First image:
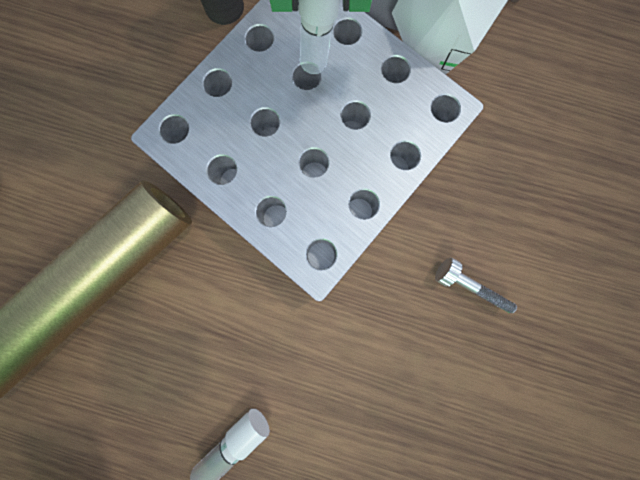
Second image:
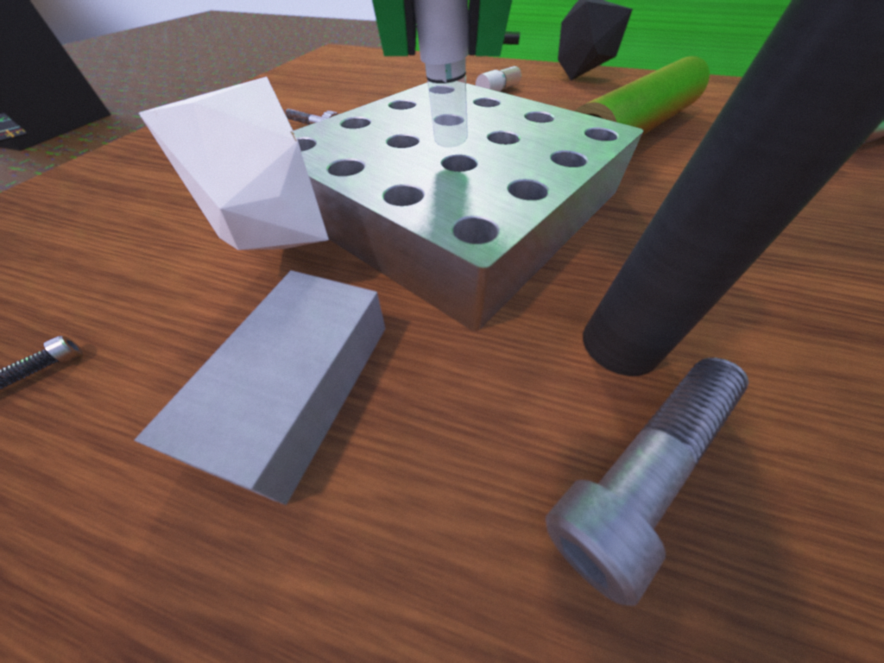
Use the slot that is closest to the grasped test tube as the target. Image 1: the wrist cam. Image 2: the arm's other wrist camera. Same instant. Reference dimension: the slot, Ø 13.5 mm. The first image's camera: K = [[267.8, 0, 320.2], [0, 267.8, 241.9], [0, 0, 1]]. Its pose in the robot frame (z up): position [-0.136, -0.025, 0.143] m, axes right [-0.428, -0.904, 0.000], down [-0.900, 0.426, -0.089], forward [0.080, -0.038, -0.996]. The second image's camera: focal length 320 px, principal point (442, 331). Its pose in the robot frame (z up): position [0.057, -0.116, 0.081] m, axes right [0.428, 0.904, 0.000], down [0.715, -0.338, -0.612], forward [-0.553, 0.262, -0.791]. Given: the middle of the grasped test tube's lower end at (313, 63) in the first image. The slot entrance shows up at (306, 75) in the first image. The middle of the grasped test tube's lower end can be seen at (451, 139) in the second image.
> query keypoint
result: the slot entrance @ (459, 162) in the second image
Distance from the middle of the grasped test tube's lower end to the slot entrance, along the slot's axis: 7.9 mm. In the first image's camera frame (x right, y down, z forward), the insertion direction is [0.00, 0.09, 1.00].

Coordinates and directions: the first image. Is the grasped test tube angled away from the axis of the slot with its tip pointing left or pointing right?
Left
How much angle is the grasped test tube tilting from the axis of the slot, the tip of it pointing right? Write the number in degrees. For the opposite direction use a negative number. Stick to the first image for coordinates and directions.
-6
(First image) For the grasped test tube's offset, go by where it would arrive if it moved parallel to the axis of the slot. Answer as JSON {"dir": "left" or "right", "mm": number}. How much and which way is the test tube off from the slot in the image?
{"dir": "right", "mm": 3.2}
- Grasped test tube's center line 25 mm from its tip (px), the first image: (318, 5)
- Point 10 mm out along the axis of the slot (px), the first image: (305, 59)
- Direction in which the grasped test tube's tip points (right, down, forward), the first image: [-0.10, 0.15, 0.98]
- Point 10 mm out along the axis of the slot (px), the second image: (460, 133)
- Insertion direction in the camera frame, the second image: [0.00, 0.61, 0.79]
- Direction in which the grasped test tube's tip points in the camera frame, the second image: [0.10, 0.56, 0.82]
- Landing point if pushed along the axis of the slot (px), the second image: (450, 162)
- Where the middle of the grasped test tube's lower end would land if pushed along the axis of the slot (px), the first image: (313, 75)
